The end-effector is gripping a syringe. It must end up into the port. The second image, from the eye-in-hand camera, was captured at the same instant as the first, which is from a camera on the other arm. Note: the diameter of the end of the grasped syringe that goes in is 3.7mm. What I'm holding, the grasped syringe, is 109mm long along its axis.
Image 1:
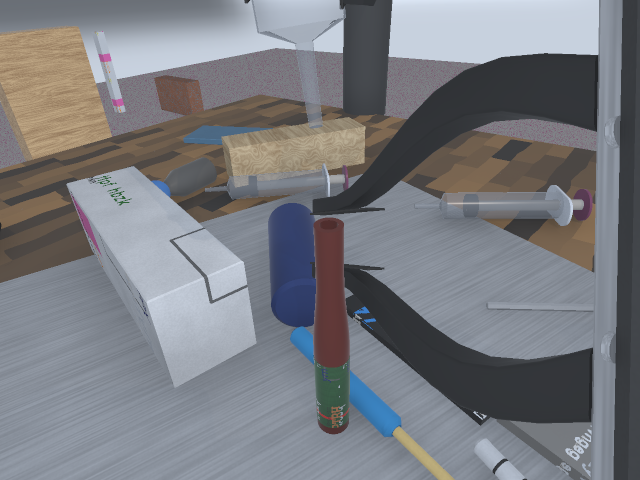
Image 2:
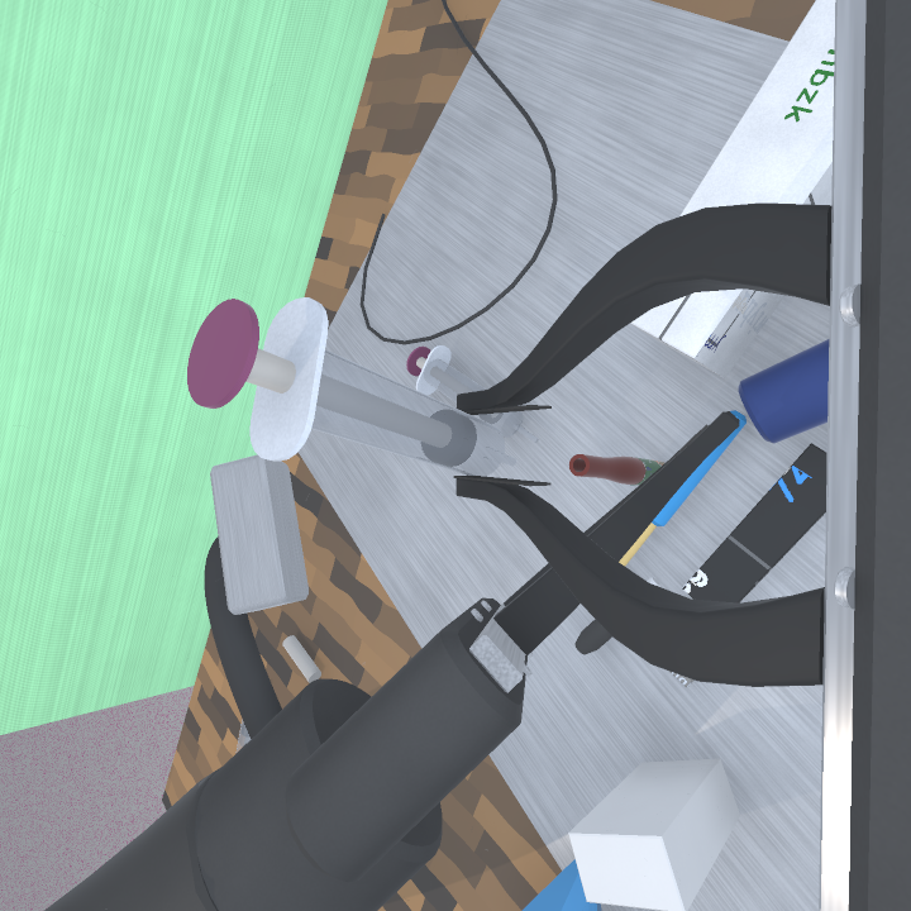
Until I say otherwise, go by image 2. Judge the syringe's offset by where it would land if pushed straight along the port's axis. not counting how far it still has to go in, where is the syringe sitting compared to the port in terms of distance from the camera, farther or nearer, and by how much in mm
farther, 9.6 mm

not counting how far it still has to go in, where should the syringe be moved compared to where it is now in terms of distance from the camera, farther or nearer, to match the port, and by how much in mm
nearer, 9.6 mm

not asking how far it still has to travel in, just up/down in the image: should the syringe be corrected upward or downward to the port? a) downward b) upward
b

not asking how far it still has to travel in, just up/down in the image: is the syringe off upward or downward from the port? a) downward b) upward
a

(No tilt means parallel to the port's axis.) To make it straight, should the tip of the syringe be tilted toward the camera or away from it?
The tip should be tilted 3° toward the camera.

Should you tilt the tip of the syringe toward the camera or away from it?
toward

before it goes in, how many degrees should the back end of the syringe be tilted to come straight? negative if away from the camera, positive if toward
-3°

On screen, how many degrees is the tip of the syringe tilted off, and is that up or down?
8°, down
